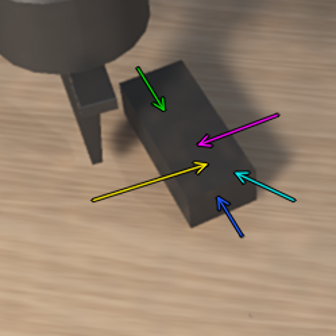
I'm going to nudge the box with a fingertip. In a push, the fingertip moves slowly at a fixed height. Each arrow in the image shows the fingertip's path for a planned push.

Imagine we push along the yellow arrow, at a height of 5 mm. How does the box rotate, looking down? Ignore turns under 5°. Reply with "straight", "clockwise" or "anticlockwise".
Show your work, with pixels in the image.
The push goes from (92, 200) to (206, 164).
In the image, it goes mostly right.
The center of mass is at (186, 140). Projected to the push's height, it's at (186, 147).
The push's line passes below the center of mass.
Pushing right, below the center of mass, turns it counterclockwise.
Answer: anticlockwise
